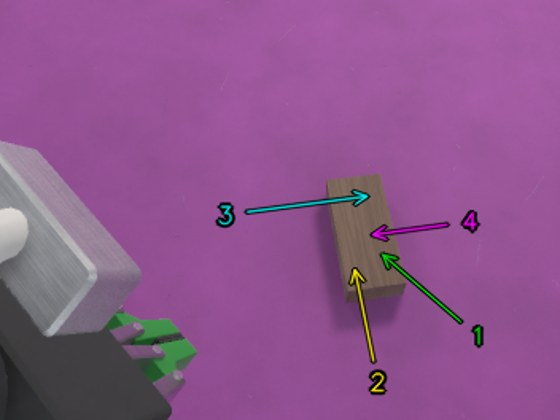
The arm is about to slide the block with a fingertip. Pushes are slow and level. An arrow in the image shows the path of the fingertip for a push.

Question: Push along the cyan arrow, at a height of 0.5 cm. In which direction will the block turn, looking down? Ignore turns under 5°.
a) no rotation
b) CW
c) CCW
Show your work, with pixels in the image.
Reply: The push goes from (247, 212) to (367, 196).
In the image, it goes mostly right.
The center of mass is at (363, 235).
The push's line passes above the center of mass.
Pushing right, above the center of mass, turns it clockwise.
Answer: b
